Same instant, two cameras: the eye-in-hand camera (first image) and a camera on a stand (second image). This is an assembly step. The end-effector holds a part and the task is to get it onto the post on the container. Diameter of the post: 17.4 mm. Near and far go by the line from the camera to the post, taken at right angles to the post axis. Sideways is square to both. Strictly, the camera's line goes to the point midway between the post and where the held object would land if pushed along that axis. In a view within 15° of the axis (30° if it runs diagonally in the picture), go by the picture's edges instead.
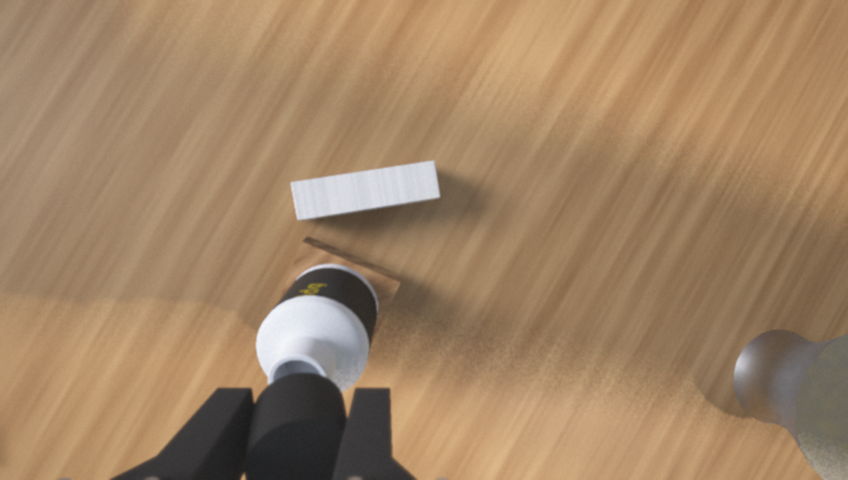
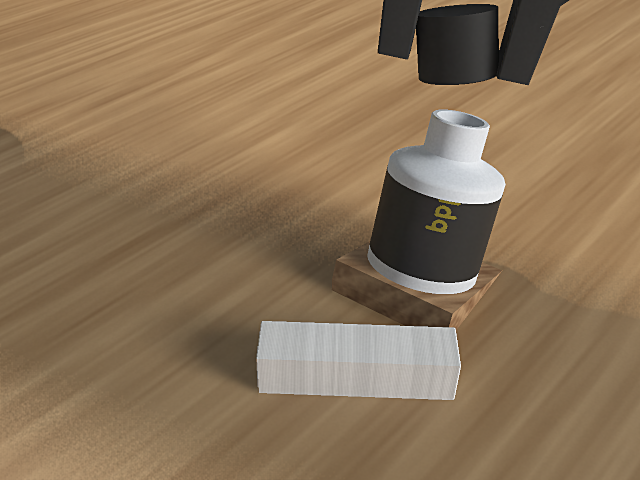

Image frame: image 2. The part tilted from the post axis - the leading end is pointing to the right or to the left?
Right

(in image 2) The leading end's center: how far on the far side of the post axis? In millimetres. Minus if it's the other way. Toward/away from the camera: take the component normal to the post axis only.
0.2

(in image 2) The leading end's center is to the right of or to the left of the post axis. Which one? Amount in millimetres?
Left, 3.8 mm

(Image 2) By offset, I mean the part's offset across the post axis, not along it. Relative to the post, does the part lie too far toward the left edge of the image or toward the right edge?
It lies too far toward the left edge.
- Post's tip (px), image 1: [297, 381]
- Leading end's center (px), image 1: [299, 410]
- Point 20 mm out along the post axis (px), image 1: [274, 431]
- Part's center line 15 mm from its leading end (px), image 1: [300, 453]
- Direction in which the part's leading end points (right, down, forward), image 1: [-0.28, -0.27, 0.92]
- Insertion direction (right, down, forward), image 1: [0.00, -0.29, 0.96]
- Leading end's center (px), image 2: [458, 76]
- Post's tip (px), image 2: [460, 118]
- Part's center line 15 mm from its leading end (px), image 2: [456, 22]
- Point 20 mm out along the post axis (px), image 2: [478, 51]
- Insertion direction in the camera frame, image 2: [-0.17, 0.89, 0.43]
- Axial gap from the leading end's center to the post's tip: 11.9 mm
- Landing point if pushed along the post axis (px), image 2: [448, 115]
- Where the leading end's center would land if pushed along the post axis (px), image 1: [311, 383]

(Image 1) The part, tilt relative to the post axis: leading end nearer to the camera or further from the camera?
Further
